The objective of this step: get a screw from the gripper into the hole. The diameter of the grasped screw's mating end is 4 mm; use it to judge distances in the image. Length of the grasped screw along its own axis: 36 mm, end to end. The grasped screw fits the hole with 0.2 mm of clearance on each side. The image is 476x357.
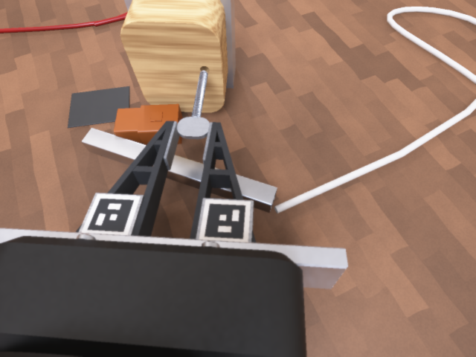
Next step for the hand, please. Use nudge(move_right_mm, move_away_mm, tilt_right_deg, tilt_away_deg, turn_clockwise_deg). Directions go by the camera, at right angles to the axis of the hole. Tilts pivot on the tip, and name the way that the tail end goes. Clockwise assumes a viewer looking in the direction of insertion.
nudge(0.0, 0.1, 1, -2, 0)
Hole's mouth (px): (204, 69)
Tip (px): (204, 73)
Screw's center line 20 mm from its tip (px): (197, 106)
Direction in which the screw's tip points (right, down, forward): [0.09, -0.90, 0.44]
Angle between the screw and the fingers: 10°
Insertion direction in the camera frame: [0.07, -0.88, 0.46]
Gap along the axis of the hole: 2.7 mm
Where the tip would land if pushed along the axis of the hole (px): (204, 69)
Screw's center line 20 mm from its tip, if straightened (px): (198, 106)
